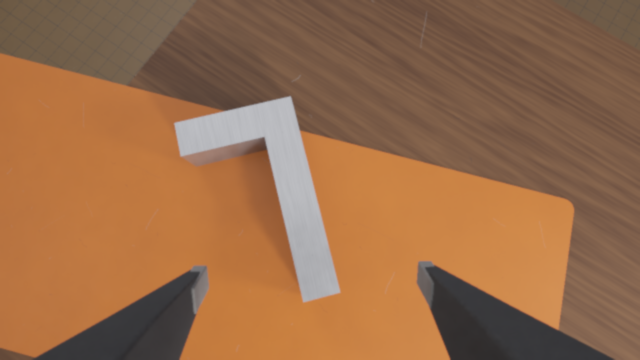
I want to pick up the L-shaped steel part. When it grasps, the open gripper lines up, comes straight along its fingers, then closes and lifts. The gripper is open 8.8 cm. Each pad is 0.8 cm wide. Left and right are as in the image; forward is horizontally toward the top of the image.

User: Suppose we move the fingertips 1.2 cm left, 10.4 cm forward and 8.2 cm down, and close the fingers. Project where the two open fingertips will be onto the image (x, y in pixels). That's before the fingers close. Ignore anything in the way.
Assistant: (232, 112) and (358, 111)

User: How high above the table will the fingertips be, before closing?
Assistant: 5.1 cm

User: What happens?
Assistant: The fingers miss it, and close on air.

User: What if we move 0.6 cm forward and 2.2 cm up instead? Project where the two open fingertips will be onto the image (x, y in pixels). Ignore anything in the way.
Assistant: (191, 263) and (433, 259)

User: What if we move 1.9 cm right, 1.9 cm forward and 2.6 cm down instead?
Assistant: (262, 232) and (437, 229)

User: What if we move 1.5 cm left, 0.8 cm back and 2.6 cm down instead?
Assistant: (191, 290) and (371, 286)

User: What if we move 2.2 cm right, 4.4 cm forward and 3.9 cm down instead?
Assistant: (273, 187) and (432, 184)

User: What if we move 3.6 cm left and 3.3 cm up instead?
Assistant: (67, 286) and (336, 280)
